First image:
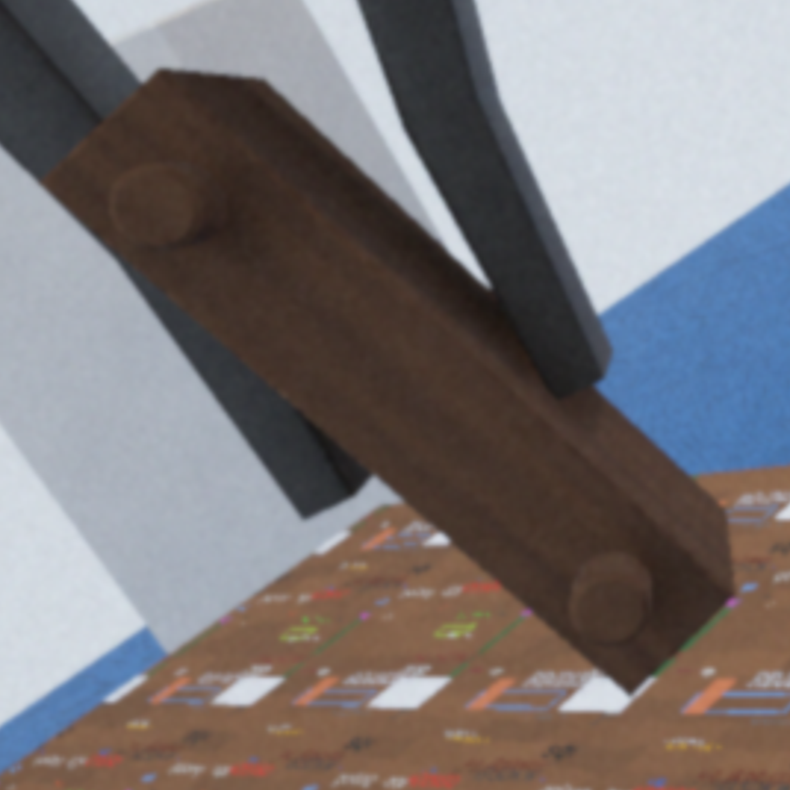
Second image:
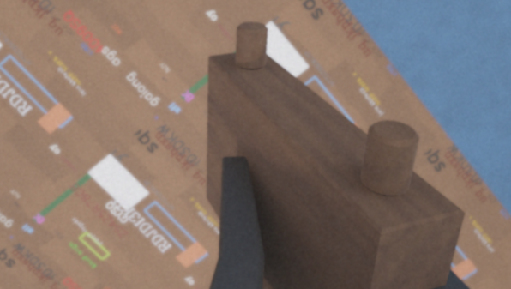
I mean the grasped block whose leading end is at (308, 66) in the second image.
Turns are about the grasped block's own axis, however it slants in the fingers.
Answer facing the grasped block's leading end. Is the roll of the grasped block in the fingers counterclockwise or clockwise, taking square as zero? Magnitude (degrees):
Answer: Counterclockwise, 19°

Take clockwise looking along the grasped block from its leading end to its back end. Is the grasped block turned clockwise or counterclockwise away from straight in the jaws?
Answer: Counterclockwise

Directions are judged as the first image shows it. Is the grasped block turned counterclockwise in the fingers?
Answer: Yes

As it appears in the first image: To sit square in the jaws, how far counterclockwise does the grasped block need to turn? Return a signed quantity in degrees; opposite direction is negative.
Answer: -19
